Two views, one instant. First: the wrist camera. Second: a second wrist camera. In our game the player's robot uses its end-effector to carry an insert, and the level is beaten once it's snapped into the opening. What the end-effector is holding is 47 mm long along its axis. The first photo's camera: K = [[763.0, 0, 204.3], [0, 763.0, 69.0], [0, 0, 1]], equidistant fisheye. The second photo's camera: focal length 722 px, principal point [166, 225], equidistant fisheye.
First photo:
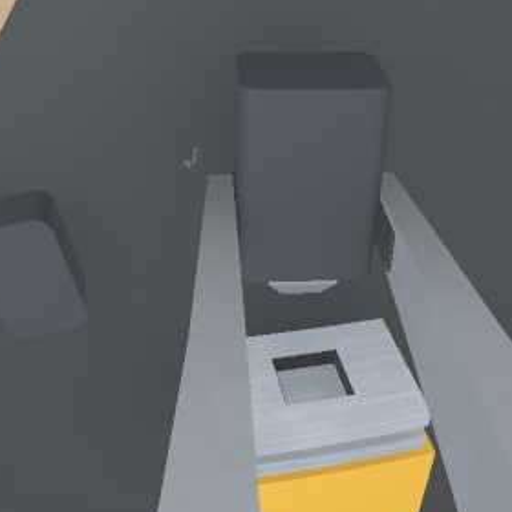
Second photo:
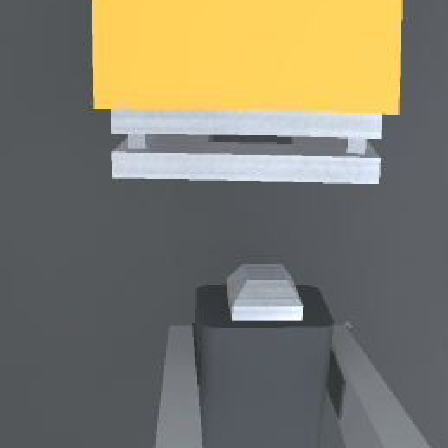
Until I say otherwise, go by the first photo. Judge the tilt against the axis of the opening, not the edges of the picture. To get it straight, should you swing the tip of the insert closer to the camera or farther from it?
farther
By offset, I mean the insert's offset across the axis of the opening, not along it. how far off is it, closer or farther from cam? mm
farther, 4 mm
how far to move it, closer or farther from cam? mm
closer, 4 mm
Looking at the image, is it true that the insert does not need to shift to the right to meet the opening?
No
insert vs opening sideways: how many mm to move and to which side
4 mm, right
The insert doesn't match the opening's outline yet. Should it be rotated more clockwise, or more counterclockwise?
It should be rotated more counterclockwise.
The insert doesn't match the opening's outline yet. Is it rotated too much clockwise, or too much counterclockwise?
It's rotated too much clockwise.
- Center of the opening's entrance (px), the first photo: [312, 376]
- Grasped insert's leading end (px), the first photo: [298, 282]
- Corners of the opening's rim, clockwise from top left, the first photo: [272, 359], [335, 350], [353, 393], [287, 404]
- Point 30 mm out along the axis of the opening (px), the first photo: [321, 269]
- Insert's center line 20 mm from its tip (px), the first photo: [303, 199]
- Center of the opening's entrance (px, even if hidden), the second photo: [250, 158]
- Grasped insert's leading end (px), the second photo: [264, 271]
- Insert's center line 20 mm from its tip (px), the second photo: [259, 359]
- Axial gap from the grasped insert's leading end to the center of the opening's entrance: 24 mm
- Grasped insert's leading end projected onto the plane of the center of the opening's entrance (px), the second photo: [268, 153]
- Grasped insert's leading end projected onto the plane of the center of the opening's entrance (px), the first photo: [293, 363]
